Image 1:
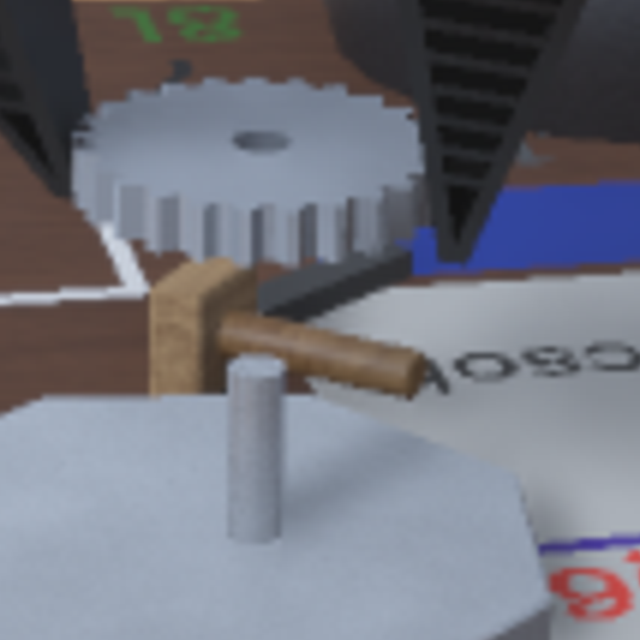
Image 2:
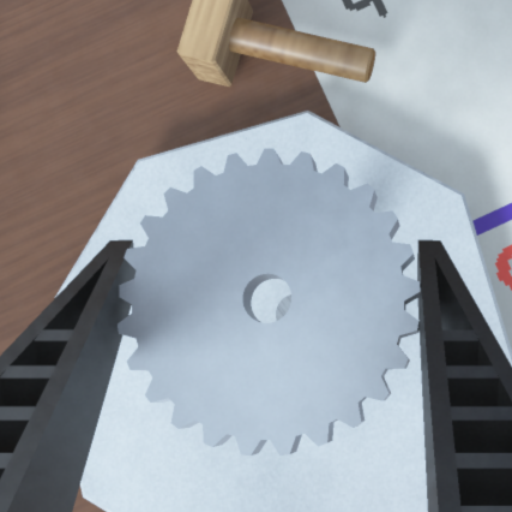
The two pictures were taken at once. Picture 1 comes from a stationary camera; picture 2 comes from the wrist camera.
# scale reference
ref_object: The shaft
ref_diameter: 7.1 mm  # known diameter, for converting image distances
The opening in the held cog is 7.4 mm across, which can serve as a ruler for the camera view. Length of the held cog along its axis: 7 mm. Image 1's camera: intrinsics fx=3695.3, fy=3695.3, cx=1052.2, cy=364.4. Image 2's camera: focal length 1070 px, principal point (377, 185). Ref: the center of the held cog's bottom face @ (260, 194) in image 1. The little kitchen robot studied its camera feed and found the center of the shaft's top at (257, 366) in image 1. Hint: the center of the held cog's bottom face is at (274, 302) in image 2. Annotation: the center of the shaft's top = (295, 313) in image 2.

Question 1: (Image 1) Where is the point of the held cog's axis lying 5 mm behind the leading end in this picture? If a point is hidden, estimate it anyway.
(261, 157)

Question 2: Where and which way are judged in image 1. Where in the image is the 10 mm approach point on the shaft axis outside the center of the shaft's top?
(258, 295)

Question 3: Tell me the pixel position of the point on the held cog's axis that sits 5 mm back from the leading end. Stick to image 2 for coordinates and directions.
(269, 299)

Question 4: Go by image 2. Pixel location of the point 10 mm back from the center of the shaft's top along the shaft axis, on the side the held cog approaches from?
(287, 309)

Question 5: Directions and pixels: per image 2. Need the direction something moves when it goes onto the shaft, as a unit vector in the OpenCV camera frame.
[0.06, 0.19, 0.98]

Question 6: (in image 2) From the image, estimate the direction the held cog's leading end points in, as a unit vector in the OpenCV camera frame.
[0.06, 0.19, 0.98]

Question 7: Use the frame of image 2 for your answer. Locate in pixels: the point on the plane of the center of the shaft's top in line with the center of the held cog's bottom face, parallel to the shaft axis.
(295, 313)

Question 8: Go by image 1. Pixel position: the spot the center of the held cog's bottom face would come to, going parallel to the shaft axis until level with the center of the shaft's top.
(257, 366)
